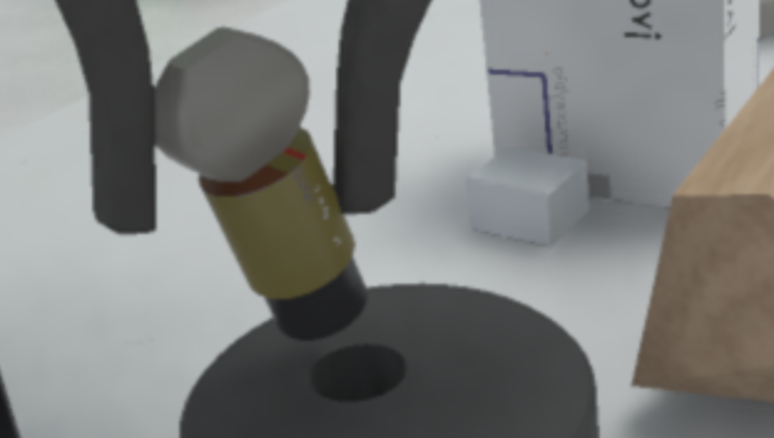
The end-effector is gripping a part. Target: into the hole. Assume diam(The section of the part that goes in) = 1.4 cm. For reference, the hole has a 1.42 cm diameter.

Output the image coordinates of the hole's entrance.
(358, 372)

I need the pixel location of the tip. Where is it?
(323, 308)

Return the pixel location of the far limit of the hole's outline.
(353, 345)

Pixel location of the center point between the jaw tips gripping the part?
(247, 216)

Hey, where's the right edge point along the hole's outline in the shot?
(406, 363)

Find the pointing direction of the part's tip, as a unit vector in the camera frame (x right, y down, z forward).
[0.33, 0.80, 0.51]

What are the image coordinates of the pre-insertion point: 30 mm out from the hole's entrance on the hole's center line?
(328, 185)

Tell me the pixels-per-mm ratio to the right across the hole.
7.0

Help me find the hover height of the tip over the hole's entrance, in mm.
8.7

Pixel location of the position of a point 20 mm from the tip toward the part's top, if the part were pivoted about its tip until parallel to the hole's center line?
(302, 184)

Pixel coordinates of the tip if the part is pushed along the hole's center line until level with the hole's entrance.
(331, 359)

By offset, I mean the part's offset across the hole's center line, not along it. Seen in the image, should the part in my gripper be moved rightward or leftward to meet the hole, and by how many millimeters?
Rightward, 3.5 mm

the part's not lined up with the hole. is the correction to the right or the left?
to the right

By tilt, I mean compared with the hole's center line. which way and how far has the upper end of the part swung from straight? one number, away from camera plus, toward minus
-6°

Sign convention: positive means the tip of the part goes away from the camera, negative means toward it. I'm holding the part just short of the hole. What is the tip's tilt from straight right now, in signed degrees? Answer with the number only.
6

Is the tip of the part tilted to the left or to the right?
The tip is tilted to the right.

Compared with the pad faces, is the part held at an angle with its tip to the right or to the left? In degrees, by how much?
24° right

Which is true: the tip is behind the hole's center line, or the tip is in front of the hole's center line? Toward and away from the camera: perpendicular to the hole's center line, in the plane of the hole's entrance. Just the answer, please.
behind

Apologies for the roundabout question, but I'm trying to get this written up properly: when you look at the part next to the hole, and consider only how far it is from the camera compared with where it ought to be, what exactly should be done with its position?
Move it closer to the camera
